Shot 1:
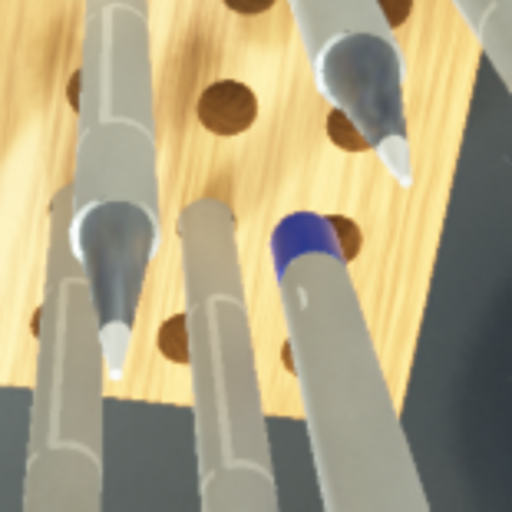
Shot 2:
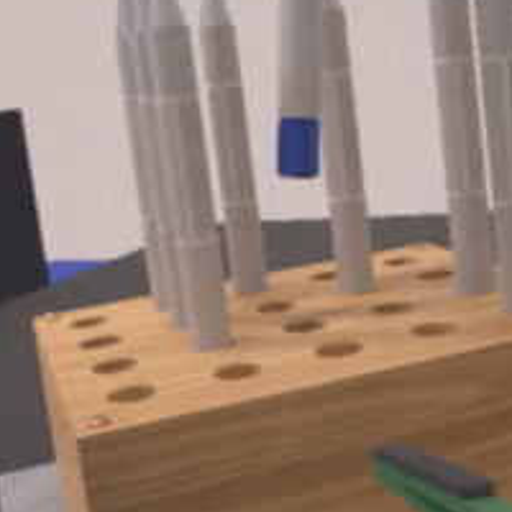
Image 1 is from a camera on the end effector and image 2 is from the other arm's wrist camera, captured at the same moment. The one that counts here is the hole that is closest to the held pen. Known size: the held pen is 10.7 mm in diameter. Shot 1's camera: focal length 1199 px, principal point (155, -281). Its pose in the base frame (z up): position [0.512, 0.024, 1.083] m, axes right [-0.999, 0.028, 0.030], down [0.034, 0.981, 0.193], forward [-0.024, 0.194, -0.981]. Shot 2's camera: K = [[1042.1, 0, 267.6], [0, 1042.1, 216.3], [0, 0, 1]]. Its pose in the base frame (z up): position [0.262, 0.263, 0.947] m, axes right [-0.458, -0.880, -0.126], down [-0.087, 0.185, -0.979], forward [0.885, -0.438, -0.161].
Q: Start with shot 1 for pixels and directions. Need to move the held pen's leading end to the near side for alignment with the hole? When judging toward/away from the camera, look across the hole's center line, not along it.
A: yes

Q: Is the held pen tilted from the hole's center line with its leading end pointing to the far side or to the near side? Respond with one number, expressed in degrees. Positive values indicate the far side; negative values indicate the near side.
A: 10
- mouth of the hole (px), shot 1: (227, 108)
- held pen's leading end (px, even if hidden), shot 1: (303, 241)
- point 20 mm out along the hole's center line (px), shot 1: (238, 167)
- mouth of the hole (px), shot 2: (304, 326)
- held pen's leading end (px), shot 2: (298, 178)
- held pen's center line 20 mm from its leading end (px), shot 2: (299, 96)
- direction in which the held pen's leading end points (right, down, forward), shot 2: [-0.01, 1.00, 0.07]
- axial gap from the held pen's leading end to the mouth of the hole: 40 mm
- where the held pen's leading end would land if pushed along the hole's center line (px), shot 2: (317, 333)
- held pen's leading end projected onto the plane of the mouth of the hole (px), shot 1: (271, 111)
